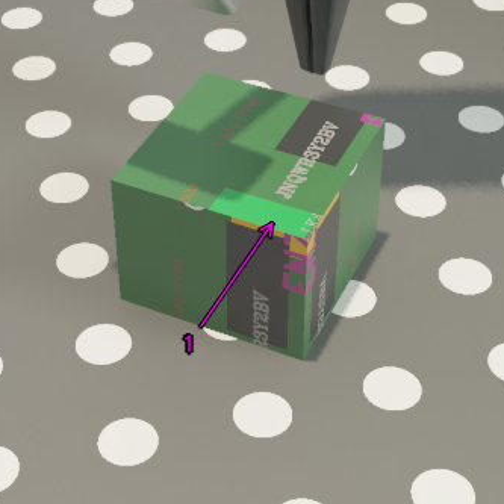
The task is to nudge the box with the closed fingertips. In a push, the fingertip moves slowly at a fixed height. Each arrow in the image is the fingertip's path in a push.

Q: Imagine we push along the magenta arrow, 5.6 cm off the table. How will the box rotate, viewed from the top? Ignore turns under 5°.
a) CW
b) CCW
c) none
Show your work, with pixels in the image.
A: The push goes from (200, 326) to (271, 223).
In the image, it goes mostly up.
The center of mass is at (251, 209). Projected to the push's height, it's at (252, 168).
The push's line passes right of the center of mass.
Pushing up, right of the center of mass, turns it counterclockwise.
Answer: b
